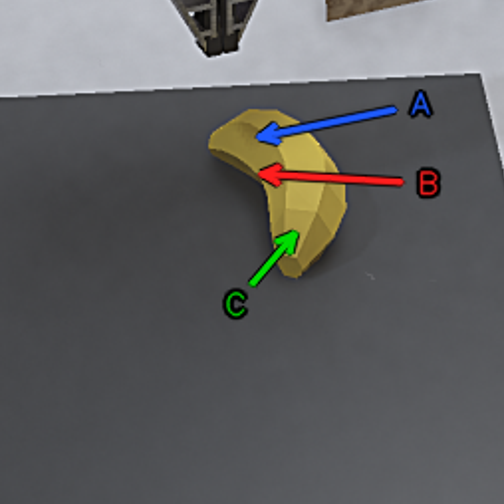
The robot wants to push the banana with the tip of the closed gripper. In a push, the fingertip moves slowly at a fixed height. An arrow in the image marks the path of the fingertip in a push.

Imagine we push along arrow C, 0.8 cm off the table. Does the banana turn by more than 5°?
Yes
